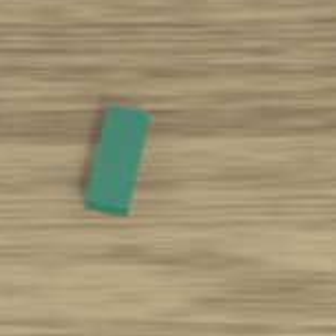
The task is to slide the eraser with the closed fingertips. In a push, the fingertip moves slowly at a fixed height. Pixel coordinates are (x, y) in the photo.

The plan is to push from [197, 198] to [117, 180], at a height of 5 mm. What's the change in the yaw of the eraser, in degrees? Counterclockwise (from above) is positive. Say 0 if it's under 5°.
-26
